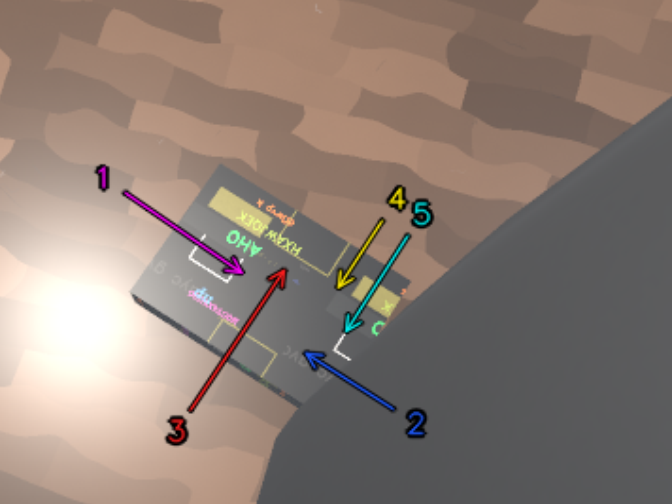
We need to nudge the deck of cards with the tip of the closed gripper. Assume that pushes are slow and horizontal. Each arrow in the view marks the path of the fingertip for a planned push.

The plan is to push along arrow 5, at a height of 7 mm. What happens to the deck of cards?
It slides, and turns clockwise by about 30° (seen from above).
